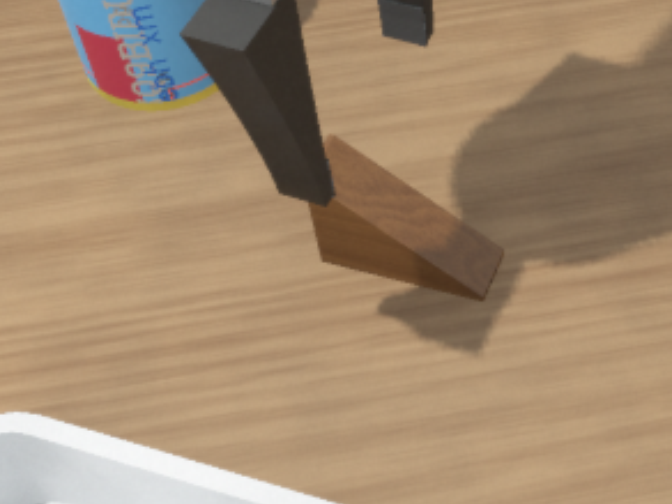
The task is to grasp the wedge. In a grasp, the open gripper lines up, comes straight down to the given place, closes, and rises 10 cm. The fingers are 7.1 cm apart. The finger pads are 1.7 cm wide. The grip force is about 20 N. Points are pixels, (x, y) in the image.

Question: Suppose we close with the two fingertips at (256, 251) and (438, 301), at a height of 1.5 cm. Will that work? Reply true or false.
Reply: false
